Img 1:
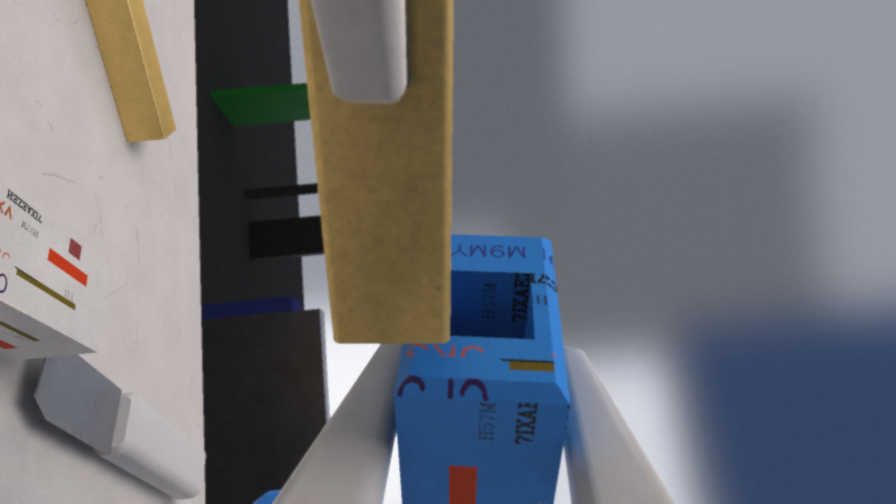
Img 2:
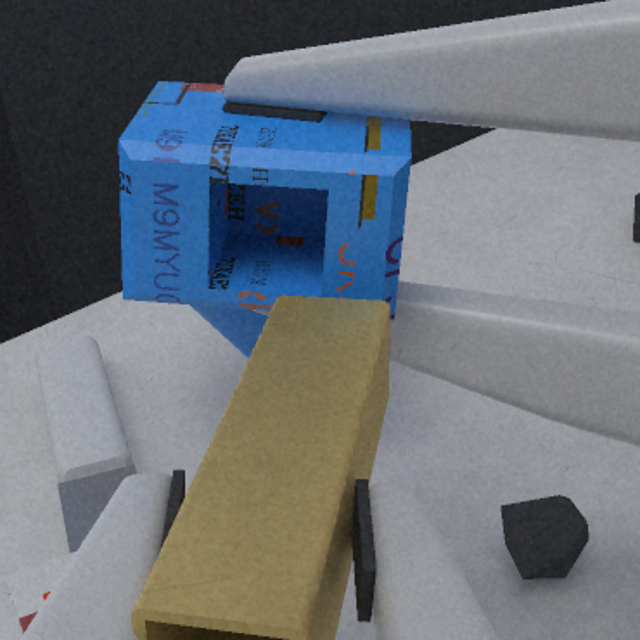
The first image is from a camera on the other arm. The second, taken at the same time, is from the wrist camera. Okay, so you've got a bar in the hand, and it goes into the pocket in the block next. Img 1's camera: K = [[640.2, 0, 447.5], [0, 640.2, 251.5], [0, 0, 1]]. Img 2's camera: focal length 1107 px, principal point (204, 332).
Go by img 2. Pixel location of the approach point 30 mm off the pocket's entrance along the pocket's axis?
(238, 349)
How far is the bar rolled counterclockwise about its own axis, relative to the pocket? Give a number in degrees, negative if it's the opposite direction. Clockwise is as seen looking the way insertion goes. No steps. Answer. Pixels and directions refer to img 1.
4
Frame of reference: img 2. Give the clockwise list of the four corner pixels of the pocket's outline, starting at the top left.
(209, 182), (328, 189), (321, 297), (208, 288)
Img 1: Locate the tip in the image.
(394, 309)
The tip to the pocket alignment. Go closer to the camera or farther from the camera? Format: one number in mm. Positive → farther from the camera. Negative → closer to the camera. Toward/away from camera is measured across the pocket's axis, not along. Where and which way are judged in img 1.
9
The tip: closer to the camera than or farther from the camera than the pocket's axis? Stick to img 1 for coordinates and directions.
closer
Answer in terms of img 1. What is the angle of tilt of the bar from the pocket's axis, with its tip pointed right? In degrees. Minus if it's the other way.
-1
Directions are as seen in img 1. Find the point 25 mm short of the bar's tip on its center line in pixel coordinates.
(387, 135)
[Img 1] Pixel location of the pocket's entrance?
(482, 302)
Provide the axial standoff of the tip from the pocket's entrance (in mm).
6 mm
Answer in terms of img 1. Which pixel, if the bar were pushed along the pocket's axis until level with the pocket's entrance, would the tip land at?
(396, 343)
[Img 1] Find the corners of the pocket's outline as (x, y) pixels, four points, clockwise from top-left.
(436, 269), (530, 273), (534, 339), (427, 334)
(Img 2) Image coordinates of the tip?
(332, 348)
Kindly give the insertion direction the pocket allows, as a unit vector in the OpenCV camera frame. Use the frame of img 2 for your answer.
[0.15, -0.47, 0.87]
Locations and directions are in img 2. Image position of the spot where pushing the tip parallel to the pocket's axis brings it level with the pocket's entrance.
(335, 326)
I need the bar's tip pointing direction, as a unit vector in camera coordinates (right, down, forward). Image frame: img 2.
[0.25, -0.46, 0.85]
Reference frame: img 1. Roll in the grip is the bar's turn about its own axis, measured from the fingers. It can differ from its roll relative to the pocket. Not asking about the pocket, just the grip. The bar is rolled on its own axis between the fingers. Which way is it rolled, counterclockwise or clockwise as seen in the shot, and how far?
Counterclockwise, 4°
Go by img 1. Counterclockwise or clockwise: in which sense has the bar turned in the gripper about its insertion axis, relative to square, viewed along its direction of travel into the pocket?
Counterclockwise
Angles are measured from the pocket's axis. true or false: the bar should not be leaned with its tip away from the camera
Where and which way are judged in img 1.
false
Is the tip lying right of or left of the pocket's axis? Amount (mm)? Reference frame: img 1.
left, 13 mm
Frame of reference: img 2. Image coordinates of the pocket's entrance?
(266, 240)
